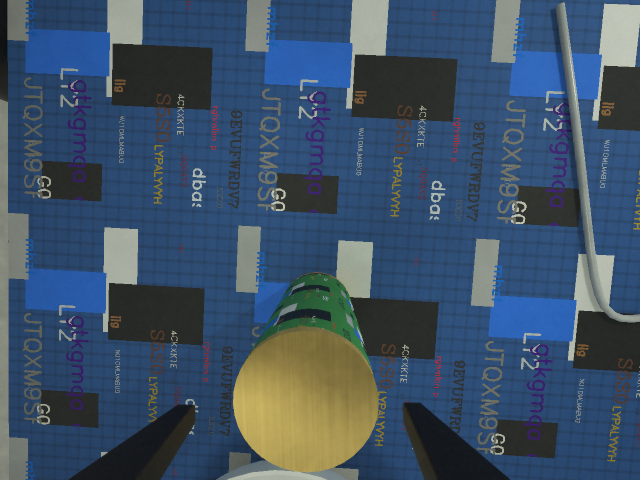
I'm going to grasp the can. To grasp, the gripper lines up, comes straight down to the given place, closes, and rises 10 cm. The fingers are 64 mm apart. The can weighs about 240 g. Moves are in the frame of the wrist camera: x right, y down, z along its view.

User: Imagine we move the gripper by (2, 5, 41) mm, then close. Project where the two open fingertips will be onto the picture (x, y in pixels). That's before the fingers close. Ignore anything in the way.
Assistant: (235, 375) and (383, 373)

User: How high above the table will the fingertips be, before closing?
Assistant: 111 mm

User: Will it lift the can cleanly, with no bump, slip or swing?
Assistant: Yes.

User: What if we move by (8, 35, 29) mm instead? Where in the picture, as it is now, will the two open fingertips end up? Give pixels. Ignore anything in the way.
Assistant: (244, 460) and (405, 459)

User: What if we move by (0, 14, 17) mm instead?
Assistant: (213, 426) and (390, 425)

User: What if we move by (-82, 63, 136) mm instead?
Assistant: (153, 400) and (240, 399)

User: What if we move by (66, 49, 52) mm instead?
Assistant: (378, 458) and (516, 458)

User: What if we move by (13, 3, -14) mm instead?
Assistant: (222, 449) and (463, 448)

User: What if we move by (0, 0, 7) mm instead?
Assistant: (203, 402) and (397, 400)

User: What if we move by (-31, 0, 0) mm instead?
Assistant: (94, 413) and (300, 411)

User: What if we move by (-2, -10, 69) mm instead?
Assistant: (241, 322) and (364, 321)
